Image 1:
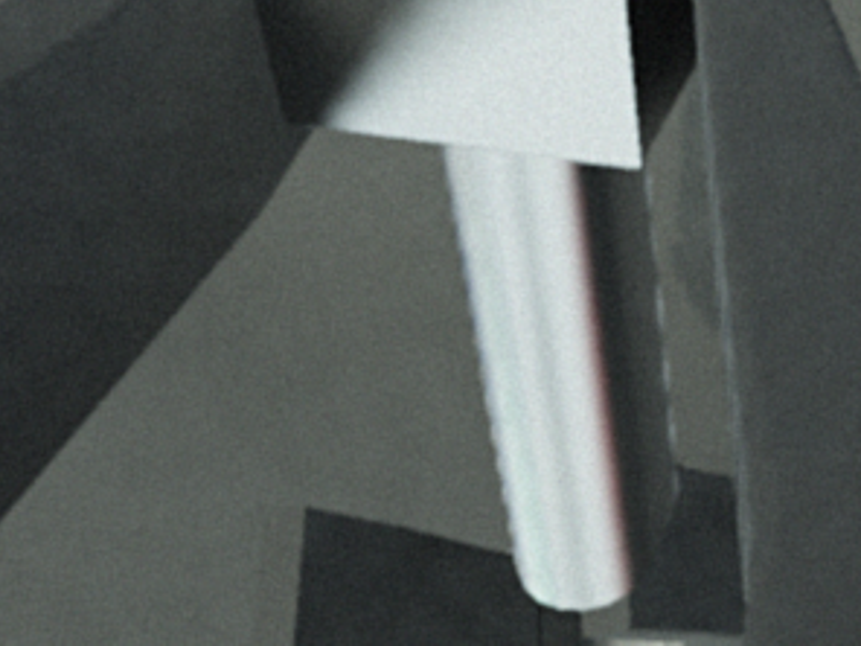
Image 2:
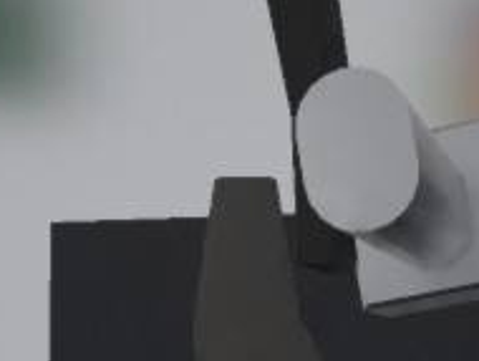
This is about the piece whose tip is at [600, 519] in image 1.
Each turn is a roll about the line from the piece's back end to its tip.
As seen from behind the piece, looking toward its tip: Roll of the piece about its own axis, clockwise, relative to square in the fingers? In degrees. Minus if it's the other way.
+11.1
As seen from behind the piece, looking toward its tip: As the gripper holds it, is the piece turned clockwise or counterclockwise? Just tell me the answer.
clockwise
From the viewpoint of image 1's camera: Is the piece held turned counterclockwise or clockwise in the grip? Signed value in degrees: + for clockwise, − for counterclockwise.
+11.1
